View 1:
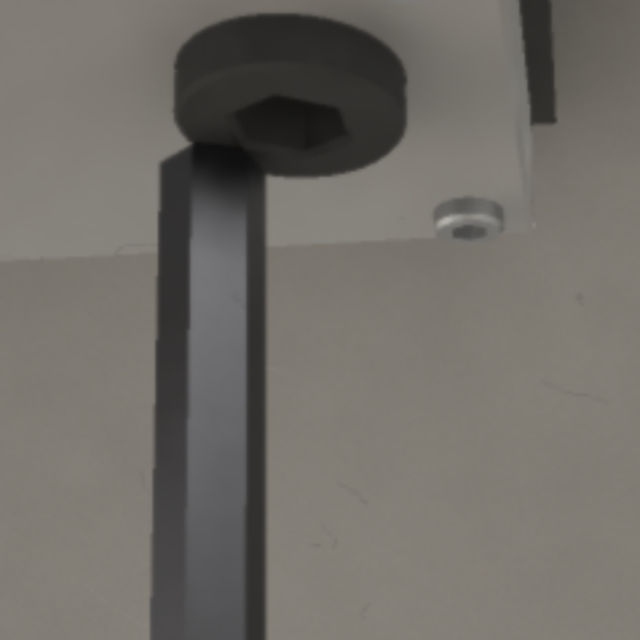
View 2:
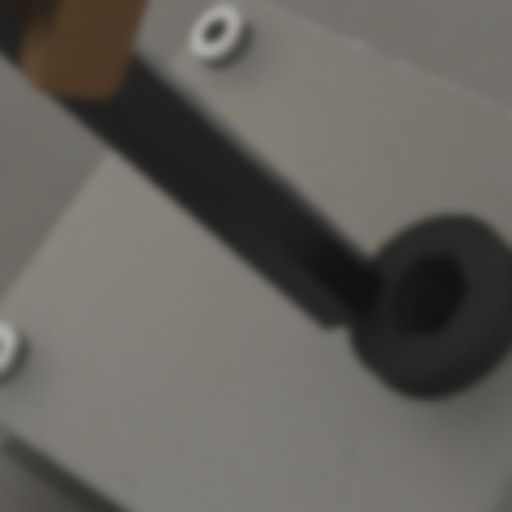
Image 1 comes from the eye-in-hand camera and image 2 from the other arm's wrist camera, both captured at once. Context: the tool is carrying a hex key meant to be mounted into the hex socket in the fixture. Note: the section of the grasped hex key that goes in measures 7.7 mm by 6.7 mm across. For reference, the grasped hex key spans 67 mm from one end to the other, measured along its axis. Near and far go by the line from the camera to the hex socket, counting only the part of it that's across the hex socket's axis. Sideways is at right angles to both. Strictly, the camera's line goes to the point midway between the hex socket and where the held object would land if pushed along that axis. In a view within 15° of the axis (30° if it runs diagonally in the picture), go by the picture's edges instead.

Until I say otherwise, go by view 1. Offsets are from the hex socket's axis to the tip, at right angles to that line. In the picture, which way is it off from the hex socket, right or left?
left

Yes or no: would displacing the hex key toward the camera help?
Yes

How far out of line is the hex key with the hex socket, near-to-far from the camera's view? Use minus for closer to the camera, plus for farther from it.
+5 mm

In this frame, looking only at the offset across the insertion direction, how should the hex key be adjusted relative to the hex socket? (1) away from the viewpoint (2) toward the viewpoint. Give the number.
2

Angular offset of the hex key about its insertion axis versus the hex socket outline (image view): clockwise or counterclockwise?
counterclockwise

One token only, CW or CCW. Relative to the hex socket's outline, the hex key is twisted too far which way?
CCW

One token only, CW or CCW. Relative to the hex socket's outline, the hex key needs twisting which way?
CW
